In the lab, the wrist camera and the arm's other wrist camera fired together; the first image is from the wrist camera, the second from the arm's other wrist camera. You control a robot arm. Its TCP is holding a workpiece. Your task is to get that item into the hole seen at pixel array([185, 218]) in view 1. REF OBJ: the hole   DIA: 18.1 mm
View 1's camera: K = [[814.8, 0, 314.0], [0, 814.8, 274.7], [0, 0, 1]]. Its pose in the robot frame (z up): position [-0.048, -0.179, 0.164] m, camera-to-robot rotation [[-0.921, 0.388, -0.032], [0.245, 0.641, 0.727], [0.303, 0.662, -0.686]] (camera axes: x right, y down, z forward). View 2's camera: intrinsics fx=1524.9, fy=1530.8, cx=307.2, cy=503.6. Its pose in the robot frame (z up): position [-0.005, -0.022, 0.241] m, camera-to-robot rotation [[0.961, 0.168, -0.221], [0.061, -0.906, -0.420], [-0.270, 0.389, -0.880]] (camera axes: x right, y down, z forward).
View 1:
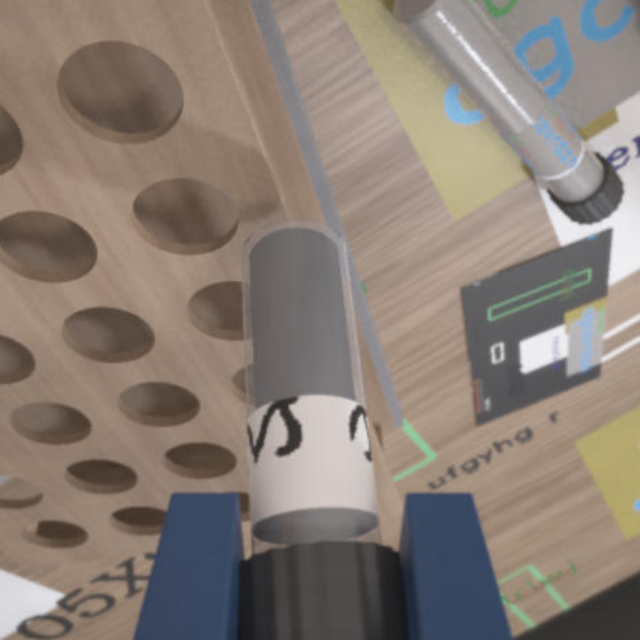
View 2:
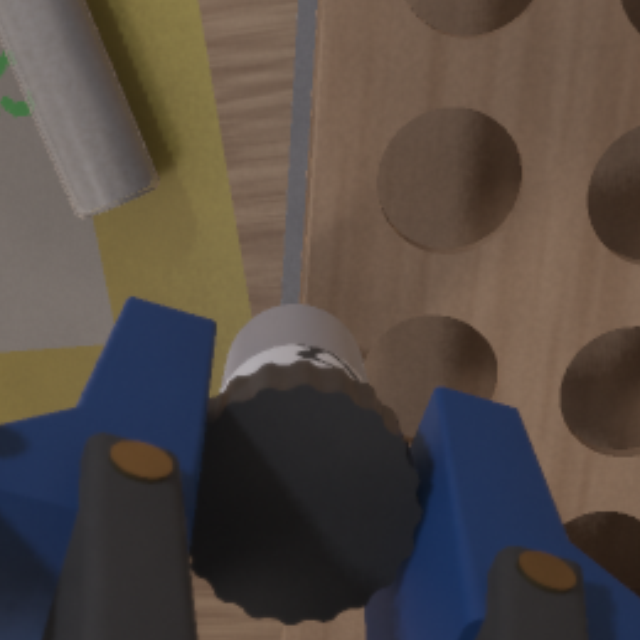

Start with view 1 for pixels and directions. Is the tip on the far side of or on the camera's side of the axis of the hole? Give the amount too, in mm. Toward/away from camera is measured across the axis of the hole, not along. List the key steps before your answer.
View 1: tip at [293, 247], hole at [185, 218]
View 2: tip at [294, 371], hole at [430, 382]
Let g be the gap along the axis, d the offset away from view 1's camera, and s the offset to the right in view 1
s ≈ 18.0 mm
In view 1 it looks 2.8 mm out along the axis: 0.7 g + 0.71 d - 0.07 s = 2.8
In view 2 it looks -5.0 mm out along the axis: 0.36 g - 0.75 d - 0.56 s = -5.0
Solving: g = 8.5 mm, d = -2.7 mm
Answer: 2.7 mm to the camera's side
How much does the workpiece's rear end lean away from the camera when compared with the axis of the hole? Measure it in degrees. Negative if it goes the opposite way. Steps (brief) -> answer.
Tip at [293, 247]
50 mm back along its center line: [318, 565]
If it were straight, that would be at [301, 545]
The difference has a component of 25.2 px away from the camera
At about 3.4 px/mm, that's 25.2 / 3.4 = 7.4 mm
Its rear end leans asin(7.4 / 50) = 9° that way, so its tip points towards the camera
Answer: 9
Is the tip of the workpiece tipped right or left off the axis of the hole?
Left
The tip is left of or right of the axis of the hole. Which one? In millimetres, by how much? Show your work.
Tip at [293, 247], hole at [185, 218]
Gap along the axis ≈ 8.5 mm
Pushed straight in, it lands at [292, 211]
Its miss has a component of 106.7 px right
Scale that way ≈ 5.94 px/mm
Offset = 106.7 / 5.94 = 18.0 mm
Answer: 18.0 mm right
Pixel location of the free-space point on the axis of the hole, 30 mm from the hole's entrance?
[170, 363]
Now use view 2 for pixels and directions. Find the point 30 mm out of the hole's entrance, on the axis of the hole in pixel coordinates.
[451, 475]
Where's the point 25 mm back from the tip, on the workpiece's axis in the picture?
[295, 415]
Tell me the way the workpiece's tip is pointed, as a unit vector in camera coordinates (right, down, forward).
[-0.01, -0.27, 0.96]
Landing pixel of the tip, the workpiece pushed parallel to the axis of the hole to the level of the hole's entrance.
[294, 348]
